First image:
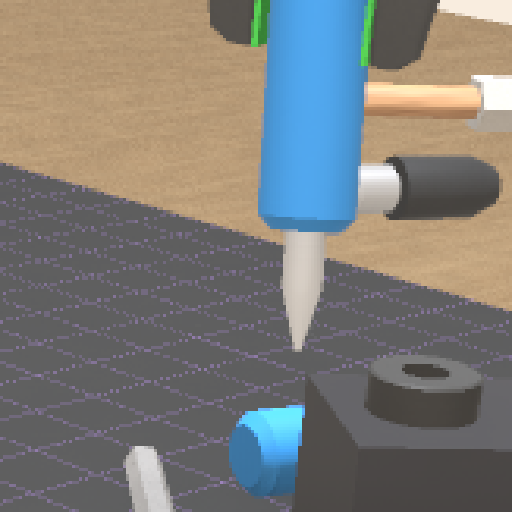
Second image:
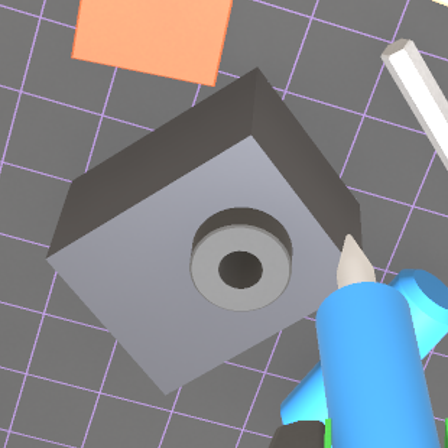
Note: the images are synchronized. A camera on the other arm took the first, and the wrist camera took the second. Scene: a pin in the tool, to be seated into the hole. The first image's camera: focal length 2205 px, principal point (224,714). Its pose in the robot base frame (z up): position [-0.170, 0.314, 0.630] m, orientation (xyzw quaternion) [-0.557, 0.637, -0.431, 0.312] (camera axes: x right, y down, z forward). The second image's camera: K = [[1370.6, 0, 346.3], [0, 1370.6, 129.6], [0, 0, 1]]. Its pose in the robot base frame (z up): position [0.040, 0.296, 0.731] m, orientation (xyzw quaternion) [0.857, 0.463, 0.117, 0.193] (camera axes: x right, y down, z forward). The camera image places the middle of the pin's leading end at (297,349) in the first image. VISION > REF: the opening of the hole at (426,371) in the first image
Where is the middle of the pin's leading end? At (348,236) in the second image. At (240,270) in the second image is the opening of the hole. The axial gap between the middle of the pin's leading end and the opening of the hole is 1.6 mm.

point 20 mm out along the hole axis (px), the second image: (234,339)
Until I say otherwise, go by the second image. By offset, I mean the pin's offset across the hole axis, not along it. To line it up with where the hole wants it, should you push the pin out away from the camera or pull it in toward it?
Push out
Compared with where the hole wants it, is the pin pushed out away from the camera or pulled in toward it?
Pulled in
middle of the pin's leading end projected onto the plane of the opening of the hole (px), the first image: (296,360)
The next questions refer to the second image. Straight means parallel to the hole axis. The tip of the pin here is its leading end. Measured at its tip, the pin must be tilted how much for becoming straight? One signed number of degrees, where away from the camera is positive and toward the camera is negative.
+9°
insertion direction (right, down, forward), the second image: [-0.02, -0.44, 0.90]
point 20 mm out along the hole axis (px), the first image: (443,237)
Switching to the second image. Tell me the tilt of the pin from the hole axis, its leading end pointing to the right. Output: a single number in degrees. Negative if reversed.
-6
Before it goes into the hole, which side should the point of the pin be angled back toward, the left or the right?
It should be angled back toward the right.
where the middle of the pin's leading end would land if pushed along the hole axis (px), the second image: (348,231)
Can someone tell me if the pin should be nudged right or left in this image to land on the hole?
It should be nudged left.
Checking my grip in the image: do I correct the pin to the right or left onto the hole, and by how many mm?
Left, 17.6 mm
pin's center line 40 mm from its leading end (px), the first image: (316,67)
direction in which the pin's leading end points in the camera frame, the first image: [-0.06, 0.96, 0.26]
